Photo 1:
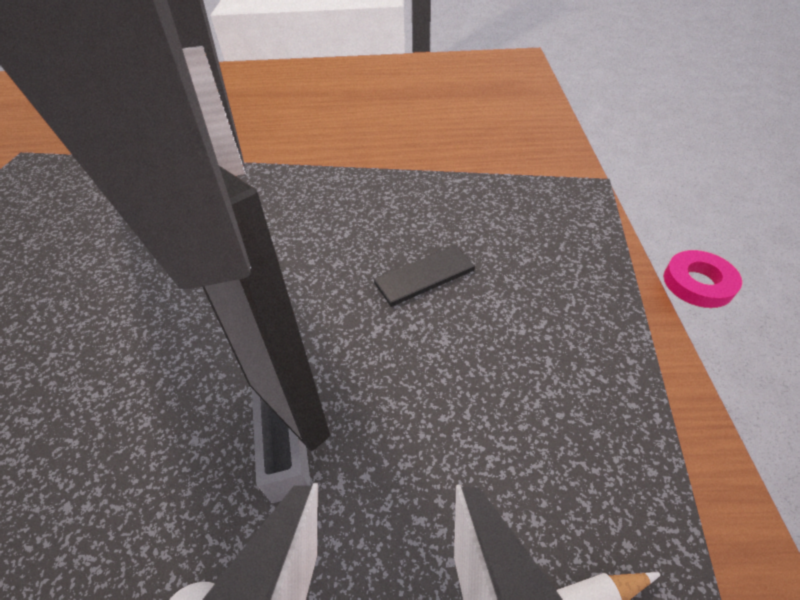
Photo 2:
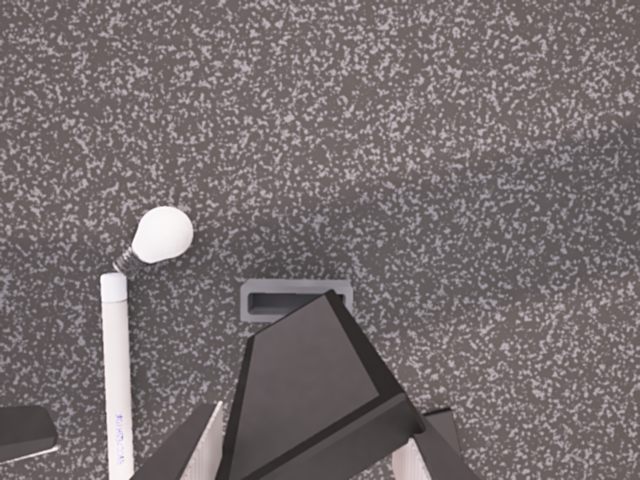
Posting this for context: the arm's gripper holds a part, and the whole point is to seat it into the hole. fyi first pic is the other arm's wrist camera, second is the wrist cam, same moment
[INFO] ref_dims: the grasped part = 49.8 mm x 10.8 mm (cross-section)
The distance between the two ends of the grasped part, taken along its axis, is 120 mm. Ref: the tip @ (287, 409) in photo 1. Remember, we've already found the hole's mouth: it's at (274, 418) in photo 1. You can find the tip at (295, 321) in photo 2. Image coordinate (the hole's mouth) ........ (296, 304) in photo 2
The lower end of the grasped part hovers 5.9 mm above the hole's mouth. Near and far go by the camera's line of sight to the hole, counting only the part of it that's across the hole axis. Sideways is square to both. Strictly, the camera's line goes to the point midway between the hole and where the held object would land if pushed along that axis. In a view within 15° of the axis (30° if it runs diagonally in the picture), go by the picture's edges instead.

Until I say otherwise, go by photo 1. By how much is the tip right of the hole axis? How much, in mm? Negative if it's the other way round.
+7
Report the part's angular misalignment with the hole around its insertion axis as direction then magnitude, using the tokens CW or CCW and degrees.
CCW 31
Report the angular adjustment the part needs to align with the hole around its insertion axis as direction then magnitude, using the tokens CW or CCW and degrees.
CW 31
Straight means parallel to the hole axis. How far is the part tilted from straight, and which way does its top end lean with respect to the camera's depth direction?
4 degrees, top end away from the camera
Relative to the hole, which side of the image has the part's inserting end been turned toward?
Left
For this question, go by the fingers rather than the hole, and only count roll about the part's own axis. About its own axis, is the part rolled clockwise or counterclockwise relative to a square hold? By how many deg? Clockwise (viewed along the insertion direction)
Counterclockwise, 31°
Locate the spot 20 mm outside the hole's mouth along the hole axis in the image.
(262, 396)
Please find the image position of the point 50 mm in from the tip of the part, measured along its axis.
(258, 336)
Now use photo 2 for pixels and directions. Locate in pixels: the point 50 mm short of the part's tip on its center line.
(300, 356)
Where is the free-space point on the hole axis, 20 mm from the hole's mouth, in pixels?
(295, 313)
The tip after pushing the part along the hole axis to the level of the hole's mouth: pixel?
(295, 318)
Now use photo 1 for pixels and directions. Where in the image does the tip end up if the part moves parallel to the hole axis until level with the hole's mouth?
(290, 415)
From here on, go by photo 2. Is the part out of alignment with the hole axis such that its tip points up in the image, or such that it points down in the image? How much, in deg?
Up, 1°
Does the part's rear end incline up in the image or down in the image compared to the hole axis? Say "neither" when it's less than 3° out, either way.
neither
